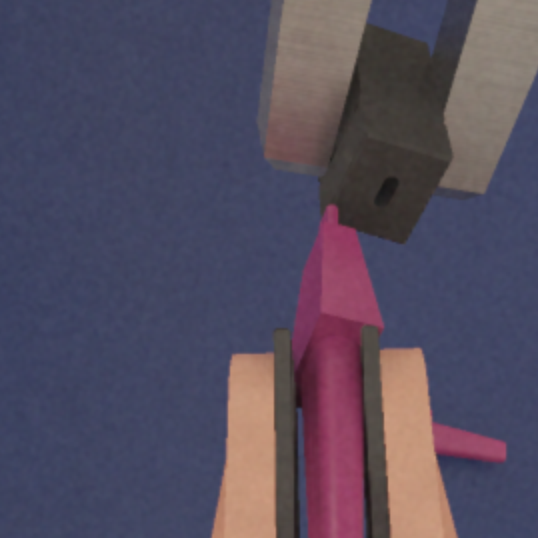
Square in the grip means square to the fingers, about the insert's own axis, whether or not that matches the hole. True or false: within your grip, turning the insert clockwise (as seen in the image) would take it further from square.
True
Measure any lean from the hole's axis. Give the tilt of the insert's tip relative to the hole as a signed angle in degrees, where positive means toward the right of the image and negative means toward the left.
+2°
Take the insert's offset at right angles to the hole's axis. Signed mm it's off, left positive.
6.1 mm
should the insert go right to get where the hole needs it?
yes
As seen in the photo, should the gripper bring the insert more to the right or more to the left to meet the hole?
It should bring it more to the right.
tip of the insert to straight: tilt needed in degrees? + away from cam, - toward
-2°
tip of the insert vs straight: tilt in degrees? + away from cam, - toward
+2°
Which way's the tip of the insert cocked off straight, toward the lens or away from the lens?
Away
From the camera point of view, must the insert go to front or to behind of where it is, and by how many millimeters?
To front, 1.0 mm
